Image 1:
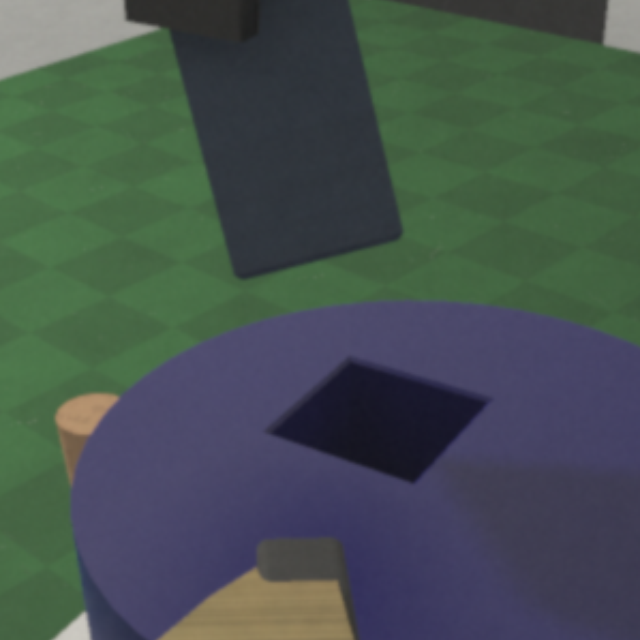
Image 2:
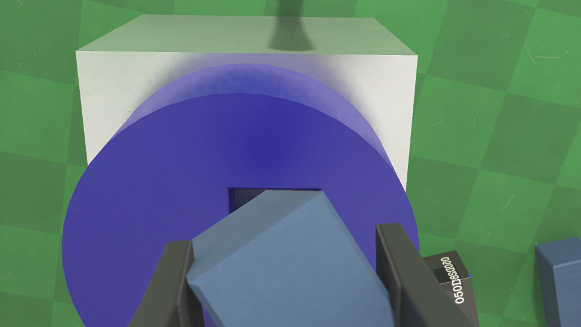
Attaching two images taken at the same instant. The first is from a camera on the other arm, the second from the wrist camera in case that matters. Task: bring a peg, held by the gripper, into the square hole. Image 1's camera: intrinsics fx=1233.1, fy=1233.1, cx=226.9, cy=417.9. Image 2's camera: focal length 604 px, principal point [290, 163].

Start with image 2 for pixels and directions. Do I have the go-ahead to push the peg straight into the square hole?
Not yet. Swing the peg's back end 9 degrees to the left and 23 degrees away from the viewer, pivoting on its tip. Twist it 32 degrees clockwise, as seen from its back end. Shift the peg 7 mm to the right and 8 mm away from the viewer. Then push it straight in.
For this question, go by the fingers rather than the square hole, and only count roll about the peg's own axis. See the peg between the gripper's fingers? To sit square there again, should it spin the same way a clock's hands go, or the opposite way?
It should spin the same way as a clock's hands, by 29°.
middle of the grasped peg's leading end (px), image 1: [323, 253]
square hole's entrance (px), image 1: [379, 414]
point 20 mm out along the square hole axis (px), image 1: [381, 323]
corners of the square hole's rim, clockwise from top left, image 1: [268, 431], [350, 358], [488, 399], [413, 480]
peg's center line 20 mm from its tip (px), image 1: [295, 140]
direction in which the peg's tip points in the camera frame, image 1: [0.26, 0.95, 0.19]
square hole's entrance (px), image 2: [273, 231]
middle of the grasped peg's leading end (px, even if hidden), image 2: [250, 260]
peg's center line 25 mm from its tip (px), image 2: [264, 272]
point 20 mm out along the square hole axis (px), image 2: [272, 260]
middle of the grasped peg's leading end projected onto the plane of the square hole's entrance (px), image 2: [255, 208]
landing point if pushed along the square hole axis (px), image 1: [325, 417]
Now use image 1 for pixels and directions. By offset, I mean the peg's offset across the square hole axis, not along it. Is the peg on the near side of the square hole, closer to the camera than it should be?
Yes
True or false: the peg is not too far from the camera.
True
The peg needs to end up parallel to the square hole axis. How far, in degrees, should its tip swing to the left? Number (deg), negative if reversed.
+14
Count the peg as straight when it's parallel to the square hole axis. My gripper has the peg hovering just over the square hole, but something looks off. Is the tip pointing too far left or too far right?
Too far right.
